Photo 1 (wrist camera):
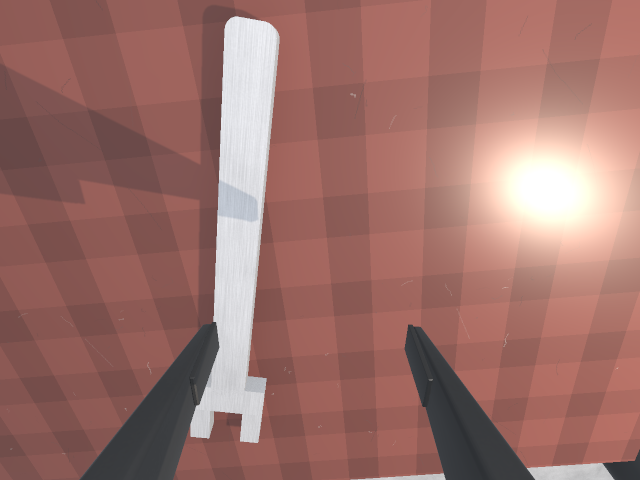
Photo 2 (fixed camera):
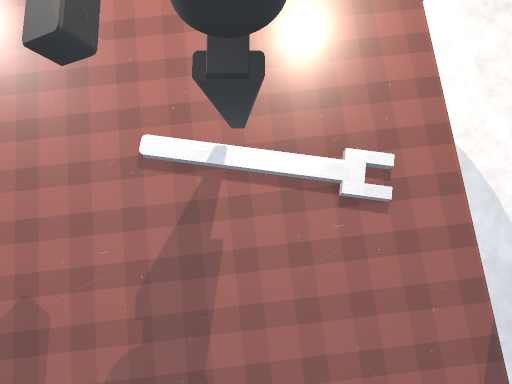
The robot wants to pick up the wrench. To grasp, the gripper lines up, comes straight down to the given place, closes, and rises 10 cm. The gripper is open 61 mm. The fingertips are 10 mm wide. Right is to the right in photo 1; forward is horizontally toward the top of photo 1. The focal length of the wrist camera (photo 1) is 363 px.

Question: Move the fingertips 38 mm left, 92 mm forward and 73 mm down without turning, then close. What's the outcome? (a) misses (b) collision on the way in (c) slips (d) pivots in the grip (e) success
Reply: d
